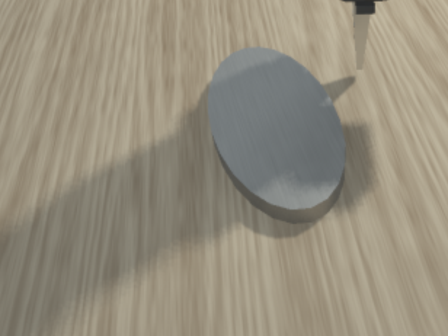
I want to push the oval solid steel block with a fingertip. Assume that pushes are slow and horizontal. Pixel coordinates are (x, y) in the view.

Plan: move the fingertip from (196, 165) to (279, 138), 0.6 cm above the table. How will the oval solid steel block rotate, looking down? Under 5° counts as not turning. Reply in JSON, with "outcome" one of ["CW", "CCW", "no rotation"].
{"outcome": "CCW"}
